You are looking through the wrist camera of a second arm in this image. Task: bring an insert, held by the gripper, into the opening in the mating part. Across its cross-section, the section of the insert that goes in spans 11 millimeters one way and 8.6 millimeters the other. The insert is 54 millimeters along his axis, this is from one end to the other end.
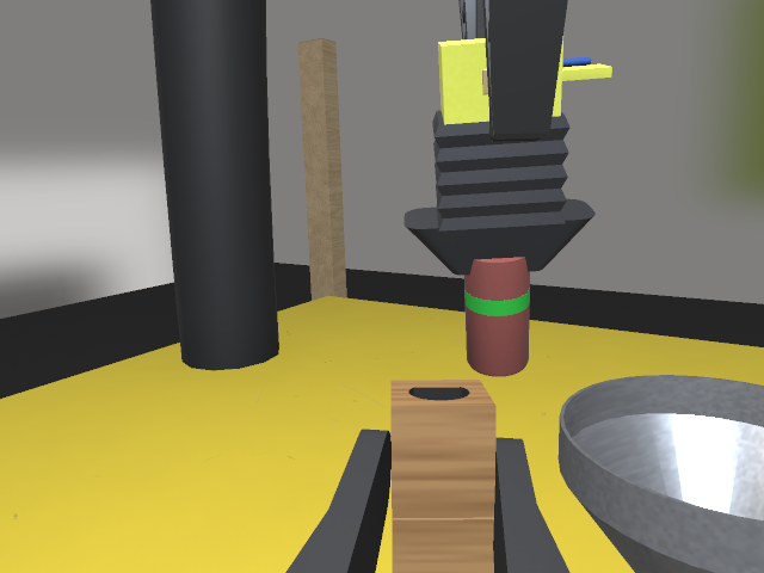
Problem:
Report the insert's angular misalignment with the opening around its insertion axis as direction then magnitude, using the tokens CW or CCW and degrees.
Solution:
CW 4
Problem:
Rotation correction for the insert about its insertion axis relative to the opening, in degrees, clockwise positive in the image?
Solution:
-4
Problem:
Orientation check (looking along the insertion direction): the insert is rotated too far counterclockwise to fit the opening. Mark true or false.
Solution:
False
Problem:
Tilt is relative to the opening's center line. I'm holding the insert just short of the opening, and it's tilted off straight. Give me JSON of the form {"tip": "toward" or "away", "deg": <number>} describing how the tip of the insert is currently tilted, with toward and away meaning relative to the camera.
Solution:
{"tip": "away", "deg": 20}
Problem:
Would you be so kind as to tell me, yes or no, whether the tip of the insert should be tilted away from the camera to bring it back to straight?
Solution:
No
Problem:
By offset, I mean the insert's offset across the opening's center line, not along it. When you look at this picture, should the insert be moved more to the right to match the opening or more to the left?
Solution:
left
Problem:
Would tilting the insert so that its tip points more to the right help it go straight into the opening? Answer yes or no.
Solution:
no
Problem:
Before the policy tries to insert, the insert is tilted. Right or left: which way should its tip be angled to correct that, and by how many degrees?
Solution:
Left, 2 degrees
